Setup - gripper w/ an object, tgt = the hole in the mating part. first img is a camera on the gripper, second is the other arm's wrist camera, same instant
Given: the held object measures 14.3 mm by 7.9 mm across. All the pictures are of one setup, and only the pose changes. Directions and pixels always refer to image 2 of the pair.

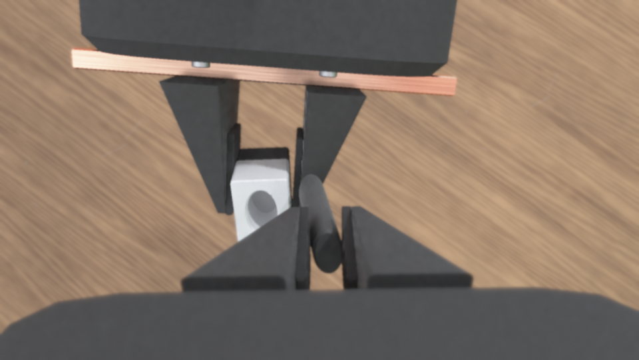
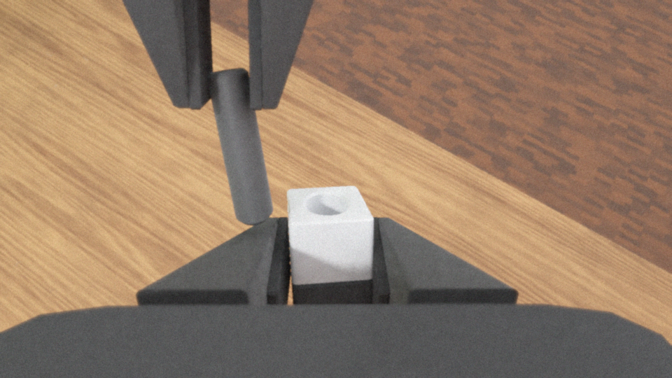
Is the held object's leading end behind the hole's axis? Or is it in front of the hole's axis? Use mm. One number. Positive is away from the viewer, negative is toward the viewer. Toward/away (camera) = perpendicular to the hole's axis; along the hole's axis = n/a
-7.1
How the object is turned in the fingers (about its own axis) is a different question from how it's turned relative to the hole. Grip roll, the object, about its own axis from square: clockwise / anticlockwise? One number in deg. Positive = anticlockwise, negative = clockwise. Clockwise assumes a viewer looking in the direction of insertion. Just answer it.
+4
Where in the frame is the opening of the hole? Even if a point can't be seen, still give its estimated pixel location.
(326, 202)
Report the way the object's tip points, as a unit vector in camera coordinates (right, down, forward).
[0.13, 0.94, 0.30]
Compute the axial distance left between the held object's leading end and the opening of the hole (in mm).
0.5 mm

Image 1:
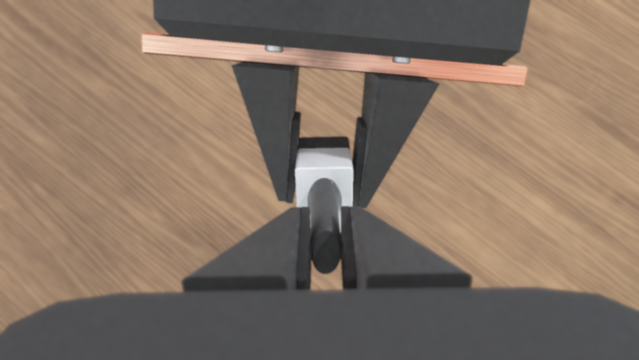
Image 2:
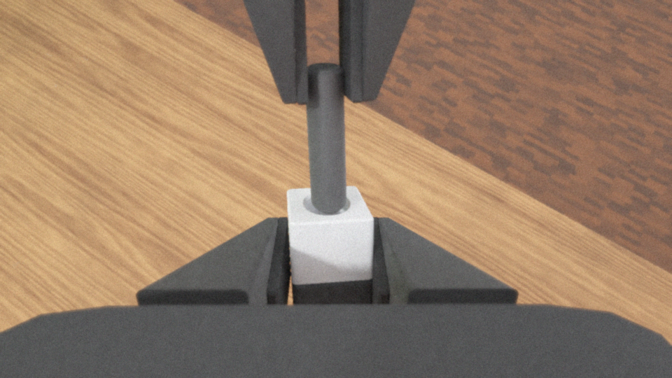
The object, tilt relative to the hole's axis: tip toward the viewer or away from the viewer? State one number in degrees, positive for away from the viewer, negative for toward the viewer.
+4
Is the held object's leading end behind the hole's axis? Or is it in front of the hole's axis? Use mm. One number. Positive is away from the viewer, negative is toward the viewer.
-1.6
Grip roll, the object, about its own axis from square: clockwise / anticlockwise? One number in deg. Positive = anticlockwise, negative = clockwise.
-3
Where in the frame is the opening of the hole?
(326, 202)
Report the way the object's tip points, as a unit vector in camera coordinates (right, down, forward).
[0.03, 0.93, 0.36]
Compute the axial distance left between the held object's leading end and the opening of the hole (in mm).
0.6 mm
